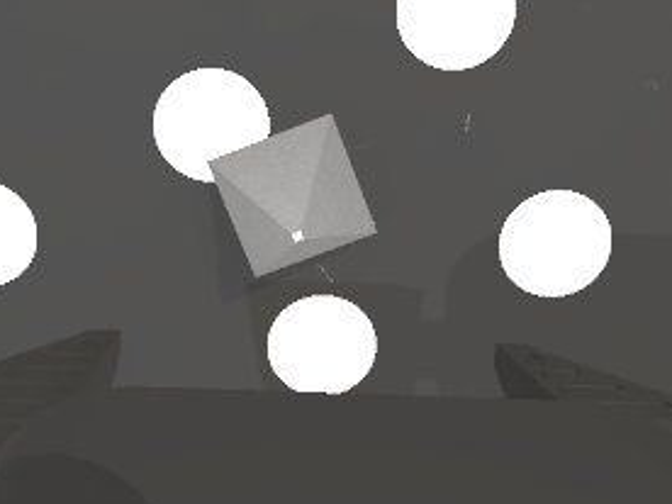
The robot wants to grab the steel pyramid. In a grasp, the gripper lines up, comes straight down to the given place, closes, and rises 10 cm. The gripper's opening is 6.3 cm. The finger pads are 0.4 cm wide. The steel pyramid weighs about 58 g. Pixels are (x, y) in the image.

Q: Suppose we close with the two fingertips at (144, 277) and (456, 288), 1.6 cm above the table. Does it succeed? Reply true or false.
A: false
